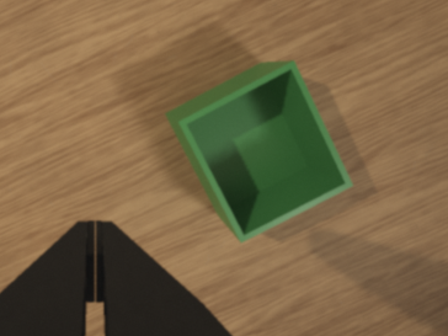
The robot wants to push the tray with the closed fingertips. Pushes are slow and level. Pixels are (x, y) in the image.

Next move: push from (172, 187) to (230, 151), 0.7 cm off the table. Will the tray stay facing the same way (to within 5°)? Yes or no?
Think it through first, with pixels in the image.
In the image, it goes mostly right.
The center of mass is at (249, 145). Projected to the push's height, it's at (242, 142).
The push's line passes through the center of mass.
Pushing right, through the center of mass, slides it with almost no turn.
Answer: Yes
